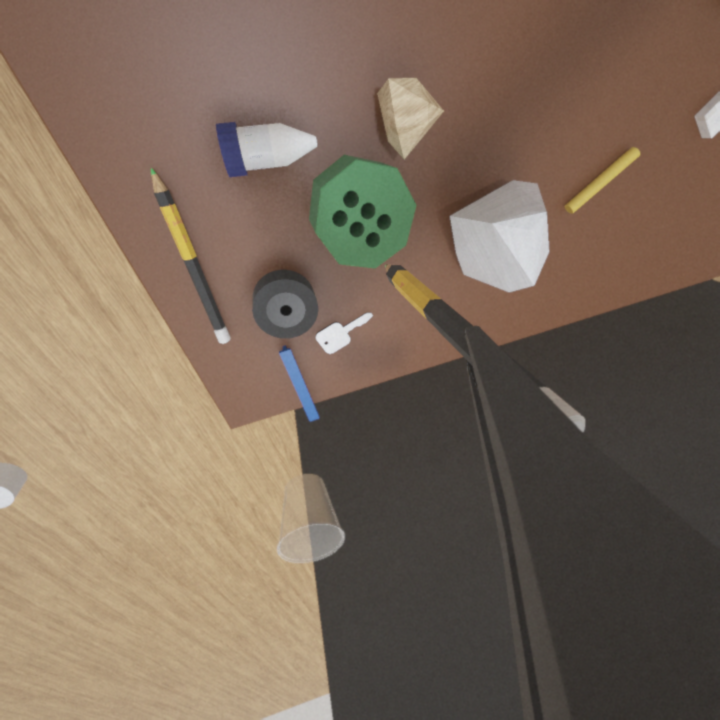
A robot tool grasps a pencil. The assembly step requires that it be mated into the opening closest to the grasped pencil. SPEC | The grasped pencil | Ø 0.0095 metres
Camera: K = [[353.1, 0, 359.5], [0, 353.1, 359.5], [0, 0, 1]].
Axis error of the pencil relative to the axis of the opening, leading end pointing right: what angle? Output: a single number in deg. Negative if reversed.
-2
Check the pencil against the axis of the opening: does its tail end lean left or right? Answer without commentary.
Right
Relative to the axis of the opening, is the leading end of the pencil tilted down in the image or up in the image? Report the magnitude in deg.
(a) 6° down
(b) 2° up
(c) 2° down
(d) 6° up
c
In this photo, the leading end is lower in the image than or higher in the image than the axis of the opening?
Lower
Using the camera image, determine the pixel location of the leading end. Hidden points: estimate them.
(386, 265)
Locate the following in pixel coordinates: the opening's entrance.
(356, 229)
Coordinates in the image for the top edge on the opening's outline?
(356, 221)
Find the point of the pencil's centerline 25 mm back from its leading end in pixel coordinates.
(404, 282)
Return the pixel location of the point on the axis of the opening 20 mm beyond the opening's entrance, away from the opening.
(364, 237)
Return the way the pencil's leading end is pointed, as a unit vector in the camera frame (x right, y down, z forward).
[-0.27, -0.52, 0.81]
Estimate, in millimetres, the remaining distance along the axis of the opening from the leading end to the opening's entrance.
63.6 mm
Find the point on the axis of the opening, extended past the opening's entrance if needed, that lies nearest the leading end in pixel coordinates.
(385, 261)
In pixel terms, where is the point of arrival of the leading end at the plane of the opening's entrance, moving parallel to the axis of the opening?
(358, 233)
